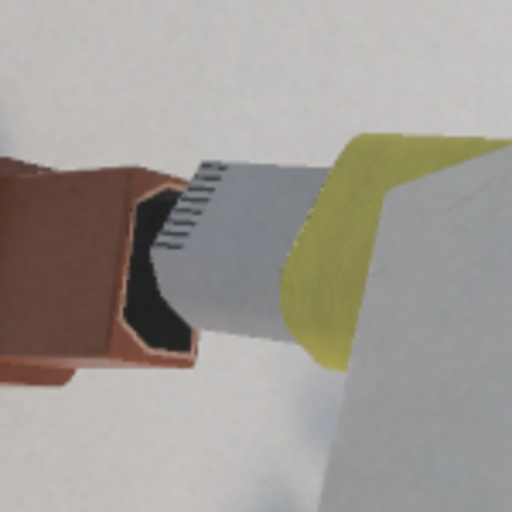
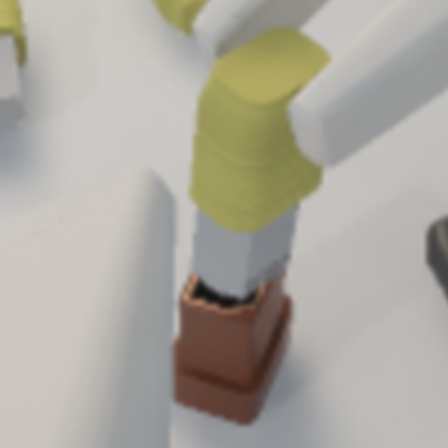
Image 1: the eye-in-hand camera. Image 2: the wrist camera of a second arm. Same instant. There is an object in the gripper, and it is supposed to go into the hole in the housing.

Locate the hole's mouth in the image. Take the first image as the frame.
(165, 267)
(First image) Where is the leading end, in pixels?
(201, 233)
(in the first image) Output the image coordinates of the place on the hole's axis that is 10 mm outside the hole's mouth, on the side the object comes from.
(243, 264)
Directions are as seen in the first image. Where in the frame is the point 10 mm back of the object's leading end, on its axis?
(279, 241)
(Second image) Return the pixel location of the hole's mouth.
(234, 270)
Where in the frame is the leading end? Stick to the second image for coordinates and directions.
(244, 265)
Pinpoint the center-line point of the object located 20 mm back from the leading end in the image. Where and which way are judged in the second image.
(257, 177)
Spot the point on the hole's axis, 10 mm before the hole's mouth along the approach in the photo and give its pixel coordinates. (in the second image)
(235, 234)
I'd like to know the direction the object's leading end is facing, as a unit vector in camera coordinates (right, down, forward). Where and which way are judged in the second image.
[-0.07, 0.72, 0.69]
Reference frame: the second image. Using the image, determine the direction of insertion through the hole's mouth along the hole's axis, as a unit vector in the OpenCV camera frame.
[0.00, 0.65, 0.76]
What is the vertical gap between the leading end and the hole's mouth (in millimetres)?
6.5
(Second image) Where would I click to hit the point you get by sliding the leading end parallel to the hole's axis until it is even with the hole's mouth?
(243, 288)
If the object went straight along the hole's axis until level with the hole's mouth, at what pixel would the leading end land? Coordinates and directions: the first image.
(150, 236)
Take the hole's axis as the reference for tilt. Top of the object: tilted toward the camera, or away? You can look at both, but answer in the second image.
Away
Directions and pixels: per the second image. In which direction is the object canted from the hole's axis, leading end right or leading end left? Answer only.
Left
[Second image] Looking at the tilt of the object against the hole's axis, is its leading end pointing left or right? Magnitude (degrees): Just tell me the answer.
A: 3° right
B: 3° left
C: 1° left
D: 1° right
B
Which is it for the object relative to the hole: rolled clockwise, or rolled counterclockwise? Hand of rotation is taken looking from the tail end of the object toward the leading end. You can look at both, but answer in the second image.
Clockwise
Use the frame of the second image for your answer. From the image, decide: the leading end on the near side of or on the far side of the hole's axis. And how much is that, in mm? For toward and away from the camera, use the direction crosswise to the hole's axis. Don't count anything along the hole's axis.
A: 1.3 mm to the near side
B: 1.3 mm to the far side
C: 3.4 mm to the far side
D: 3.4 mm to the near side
D
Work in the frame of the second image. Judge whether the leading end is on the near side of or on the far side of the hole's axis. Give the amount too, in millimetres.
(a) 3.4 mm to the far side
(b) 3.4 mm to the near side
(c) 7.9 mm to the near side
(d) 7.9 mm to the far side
b
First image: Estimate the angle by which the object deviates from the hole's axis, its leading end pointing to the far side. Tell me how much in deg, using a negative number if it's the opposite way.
3
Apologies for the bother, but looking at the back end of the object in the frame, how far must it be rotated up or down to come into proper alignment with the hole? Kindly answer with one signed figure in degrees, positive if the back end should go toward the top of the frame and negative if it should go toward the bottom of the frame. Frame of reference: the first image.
+6°
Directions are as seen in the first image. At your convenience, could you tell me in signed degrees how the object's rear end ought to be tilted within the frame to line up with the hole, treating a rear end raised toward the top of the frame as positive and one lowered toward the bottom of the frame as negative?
+6°
